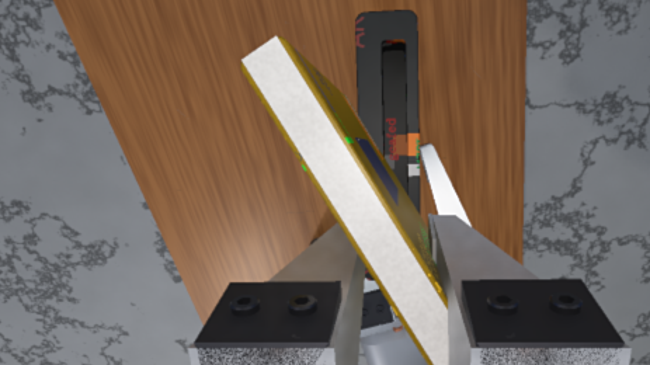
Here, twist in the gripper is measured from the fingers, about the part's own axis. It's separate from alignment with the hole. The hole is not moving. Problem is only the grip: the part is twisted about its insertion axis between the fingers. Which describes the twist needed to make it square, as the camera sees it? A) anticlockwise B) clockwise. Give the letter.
B

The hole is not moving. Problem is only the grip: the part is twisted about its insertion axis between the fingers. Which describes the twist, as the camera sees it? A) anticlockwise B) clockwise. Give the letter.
A

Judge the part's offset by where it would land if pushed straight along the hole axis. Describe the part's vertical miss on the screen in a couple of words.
Too far down

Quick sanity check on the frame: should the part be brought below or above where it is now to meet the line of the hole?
Above

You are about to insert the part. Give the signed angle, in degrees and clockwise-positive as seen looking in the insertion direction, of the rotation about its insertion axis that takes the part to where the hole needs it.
+30°
